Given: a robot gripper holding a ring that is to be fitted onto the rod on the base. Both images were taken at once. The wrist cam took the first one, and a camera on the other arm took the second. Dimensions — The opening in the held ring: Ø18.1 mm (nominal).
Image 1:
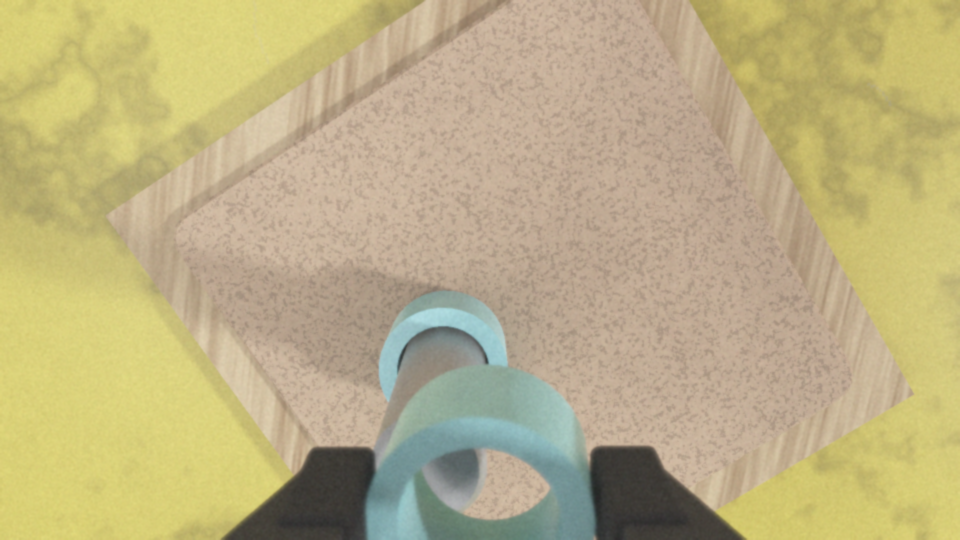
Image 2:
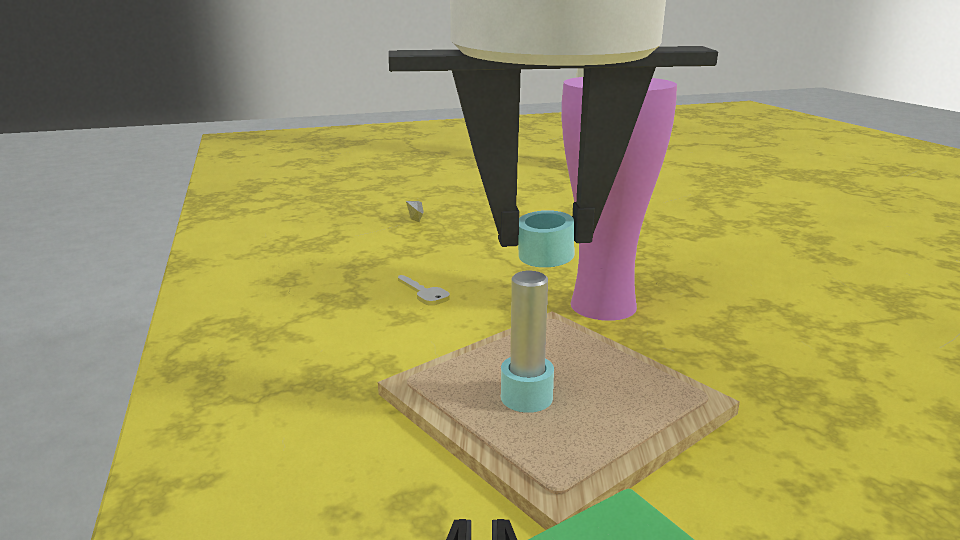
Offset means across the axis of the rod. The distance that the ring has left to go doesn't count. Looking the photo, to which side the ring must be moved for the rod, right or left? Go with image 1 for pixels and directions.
Left
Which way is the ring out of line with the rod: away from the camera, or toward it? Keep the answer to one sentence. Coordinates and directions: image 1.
It is out of line toward the camera.
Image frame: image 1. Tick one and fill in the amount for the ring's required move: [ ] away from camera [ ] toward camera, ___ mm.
Away from camera, 6 mm
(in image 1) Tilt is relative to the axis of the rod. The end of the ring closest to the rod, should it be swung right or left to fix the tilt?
It should be swung left.
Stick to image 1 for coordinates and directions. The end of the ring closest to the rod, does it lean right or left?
It leans right.
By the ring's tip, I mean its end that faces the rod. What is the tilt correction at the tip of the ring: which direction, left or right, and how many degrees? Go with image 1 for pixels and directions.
Left, 4°
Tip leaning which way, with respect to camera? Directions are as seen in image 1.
Toward the camera.
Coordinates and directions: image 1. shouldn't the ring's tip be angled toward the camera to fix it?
no
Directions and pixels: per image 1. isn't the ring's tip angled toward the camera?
yes
